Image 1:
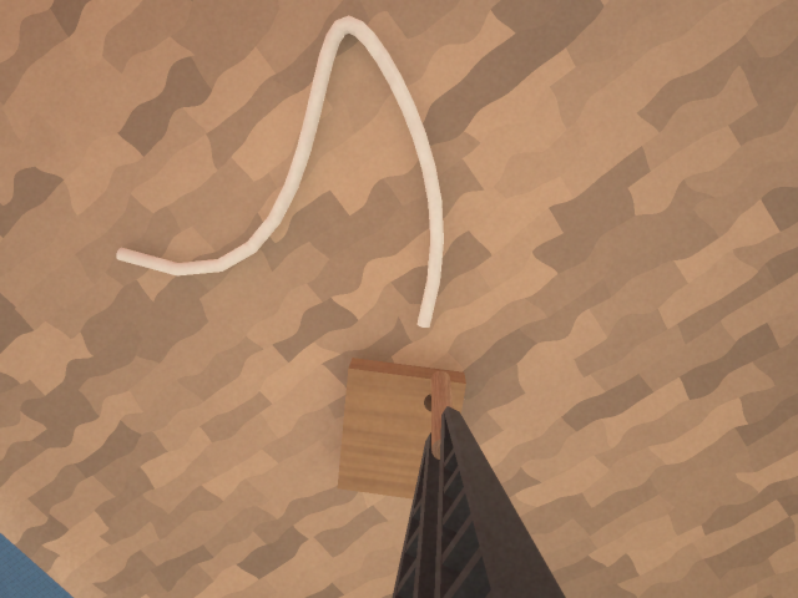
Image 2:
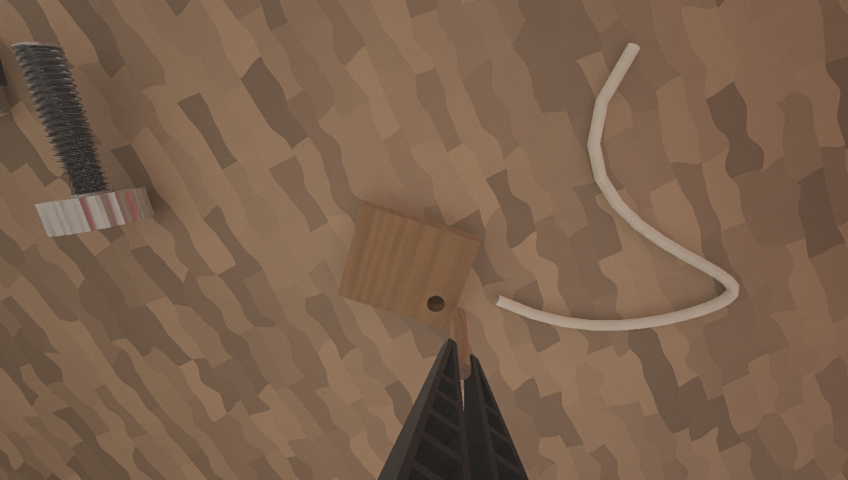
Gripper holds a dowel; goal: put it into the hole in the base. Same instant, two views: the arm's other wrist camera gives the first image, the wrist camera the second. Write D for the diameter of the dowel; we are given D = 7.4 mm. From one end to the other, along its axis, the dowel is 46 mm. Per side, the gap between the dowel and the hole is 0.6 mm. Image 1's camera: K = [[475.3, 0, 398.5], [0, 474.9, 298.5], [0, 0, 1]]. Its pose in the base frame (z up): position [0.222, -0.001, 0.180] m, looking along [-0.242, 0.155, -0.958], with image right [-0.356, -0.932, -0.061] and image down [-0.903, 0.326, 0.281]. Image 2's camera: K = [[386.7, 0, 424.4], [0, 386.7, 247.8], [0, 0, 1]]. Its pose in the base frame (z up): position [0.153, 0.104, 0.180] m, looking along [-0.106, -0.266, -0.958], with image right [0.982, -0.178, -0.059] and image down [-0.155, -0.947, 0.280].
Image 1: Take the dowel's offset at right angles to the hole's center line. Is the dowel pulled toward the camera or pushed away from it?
pulled
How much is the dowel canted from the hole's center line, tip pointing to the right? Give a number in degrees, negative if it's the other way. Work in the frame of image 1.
0
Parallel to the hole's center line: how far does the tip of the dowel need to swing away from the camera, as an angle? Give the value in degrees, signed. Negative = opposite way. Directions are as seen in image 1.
0
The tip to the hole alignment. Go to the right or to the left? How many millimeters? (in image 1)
Left, 2.6 mm
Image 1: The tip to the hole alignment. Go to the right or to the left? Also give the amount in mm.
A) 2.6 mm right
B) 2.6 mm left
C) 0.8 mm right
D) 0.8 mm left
B
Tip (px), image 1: (440, 379)
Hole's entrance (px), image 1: (434, 402)
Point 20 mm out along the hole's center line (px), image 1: (435, 430)
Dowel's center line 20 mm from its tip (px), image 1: (442, 405)
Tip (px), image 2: (457, 314)
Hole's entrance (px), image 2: (435, 304)
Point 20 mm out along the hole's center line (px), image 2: (434, 323)
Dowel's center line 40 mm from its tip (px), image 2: (460, 361)
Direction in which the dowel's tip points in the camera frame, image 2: [0.06, -0.28, 0.96]
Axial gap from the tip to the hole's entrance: 2.1 mm
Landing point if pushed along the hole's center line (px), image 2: (457, 312)
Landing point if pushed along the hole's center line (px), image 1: (440, 377)
